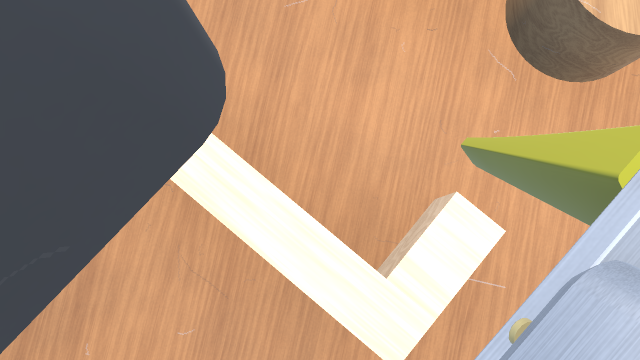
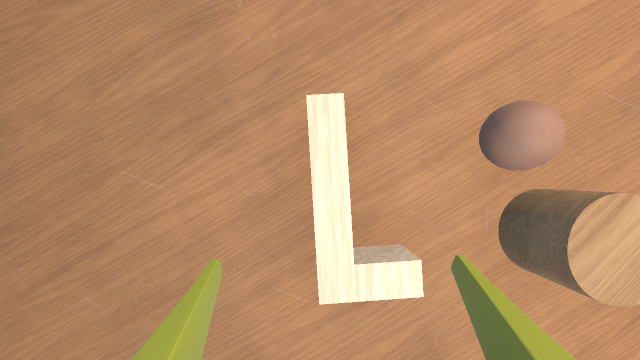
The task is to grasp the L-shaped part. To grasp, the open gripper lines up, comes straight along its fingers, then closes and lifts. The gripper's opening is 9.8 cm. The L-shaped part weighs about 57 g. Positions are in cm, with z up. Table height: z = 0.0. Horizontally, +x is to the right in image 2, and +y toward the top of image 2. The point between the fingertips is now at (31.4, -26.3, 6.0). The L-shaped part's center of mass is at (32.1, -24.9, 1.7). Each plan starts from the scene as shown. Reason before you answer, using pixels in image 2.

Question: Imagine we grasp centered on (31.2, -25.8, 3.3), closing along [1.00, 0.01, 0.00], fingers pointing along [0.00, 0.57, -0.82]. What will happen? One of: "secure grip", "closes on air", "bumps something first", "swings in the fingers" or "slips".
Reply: Open fingertips: (235, 237) and (422, 234)
Their height above the table: 3.3 cm
Way in: clear.
The fingers overlap it by 0.4 cm from their tips.
Width at the pads: 1.8 cm
Once gripped, the pads press on it head-on.
Weight: about 57 g
Center of mass: (342, 214)
The pads can hold that.
Answer: secure grip

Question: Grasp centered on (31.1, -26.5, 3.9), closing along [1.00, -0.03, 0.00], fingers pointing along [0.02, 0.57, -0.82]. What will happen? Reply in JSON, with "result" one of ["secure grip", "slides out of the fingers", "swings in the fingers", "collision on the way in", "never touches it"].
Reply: Open fingertips: (228, 249) and (423, 254)
Their height above the table: 3.9 cm
Way in: clear.
Between the pads: nothing. They close 0.3 cm short of it.
Answer: {"result": "never touches it"}

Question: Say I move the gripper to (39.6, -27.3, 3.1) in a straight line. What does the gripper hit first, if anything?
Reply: Path of the gripper's tip: (338, 262) to (485, 262)
Height above the table: 6.0 cm to 3.1 cm
After 6.4 cm, a finger hits the wooden cylinder at (569, 264).
Answer: The wooden cylinder

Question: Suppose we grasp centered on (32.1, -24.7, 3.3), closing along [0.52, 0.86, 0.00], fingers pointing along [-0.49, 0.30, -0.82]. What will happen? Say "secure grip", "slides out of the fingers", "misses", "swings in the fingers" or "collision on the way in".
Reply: Open fingertips: (297, 296) and (394, 135)
Their height above the table: 3.3 cm
Way in: clear.
The fingers overlap it by 0.4 cm from their tips.
They meet a corner or a slope.
That's too steep for friction to hold.
Answer: slides out of the fingers

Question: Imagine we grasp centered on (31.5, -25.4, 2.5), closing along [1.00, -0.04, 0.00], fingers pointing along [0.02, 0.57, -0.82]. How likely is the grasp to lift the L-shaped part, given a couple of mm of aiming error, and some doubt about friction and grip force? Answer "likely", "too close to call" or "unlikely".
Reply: Open fingertips: (243, 222) and (420, 228)
Their height above the table: 2.5 cm
Way in: clear.
The fingers overlap it by 1.3 cm from their tips.
Width at the pads: 2.0 cm
Once gripped, the pads press on it head-on.
Weight: about 57 g
Center of mass: (342, 214)
The pads can hold that.
Answer: likely

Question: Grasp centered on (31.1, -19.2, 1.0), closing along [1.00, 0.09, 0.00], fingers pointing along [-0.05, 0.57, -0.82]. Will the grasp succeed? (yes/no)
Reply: Open fingertips: (243, 126) and (404, 113)
Their height above the table: 1.0 cm
Way in: clear.
The fingers overlap it by 3.2 cm from their tips.
Width at the pads: 2.0 cm
Once gripped, the pads press on it head-on.
Weight: about 57 g
Center of mass: (342, 214)
The pads can hold that.
Answer: yes
